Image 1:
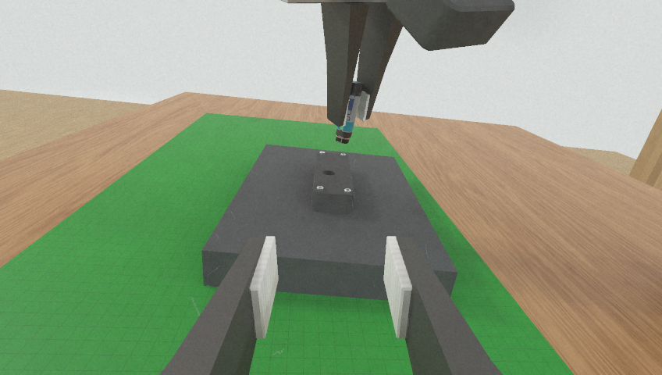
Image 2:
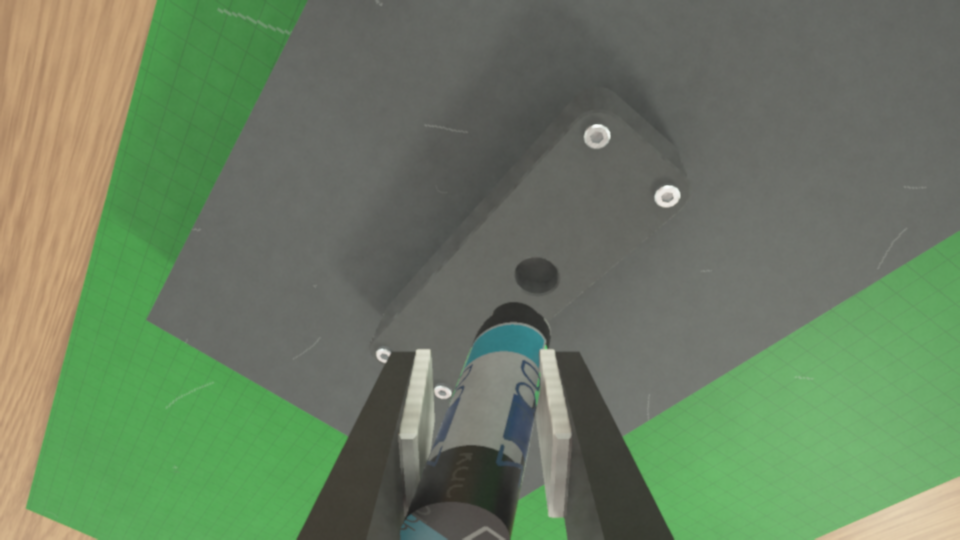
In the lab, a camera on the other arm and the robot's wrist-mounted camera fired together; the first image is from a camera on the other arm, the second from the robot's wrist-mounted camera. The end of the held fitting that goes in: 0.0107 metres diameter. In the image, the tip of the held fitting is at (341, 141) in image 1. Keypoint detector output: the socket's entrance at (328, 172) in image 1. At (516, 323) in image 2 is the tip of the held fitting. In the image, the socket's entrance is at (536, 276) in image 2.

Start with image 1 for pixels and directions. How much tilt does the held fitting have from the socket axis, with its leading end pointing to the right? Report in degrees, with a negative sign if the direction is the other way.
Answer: -6
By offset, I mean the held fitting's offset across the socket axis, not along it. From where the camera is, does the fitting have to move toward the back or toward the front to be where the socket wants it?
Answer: back
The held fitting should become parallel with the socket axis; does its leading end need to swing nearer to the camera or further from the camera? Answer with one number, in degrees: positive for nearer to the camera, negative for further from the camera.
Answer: -1
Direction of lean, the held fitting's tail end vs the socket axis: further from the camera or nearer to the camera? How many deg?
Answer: further, 1°
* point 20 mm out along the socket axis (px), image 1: (331, 149)
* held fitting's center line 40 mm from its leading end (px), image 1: (353, 90)
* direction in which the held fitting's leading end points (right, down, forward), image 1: [-0.20, 0.90, 0.38]
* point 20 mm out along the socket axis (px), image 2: (530, 329)
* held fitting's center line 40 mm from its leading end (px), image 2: (465, 497)
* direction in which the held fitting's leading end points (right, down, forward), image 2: [0.22, -0.51, 0.83]
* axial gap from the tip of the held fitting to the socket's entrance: 29.6 mm
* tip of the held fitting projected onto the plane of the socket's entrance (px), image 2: (528, 244)
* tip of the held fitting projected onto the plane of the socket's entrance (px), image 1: (337, 176)
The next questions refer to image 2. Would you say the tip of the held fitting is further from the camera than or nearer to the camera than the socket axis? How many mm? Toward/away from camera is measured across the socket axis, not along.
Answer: nearer, 9.3 mm
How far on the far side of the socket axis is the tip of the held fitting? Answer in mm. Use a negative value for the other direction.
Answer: -9.3
